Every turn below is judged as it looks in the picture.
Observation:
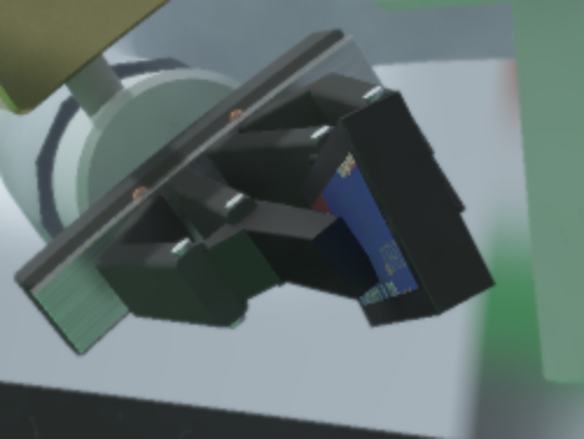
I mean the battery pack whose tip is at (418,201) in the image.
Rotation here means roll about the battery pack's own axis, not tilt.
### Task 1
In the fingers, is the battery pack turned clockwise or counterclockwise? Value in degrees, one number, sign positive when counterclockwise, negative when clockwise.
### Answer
-11.8
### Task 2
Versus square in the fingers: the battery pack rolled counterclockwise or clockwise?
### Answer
Clockwise
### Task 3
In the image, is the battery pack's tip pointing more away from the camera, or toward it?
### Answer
Toward
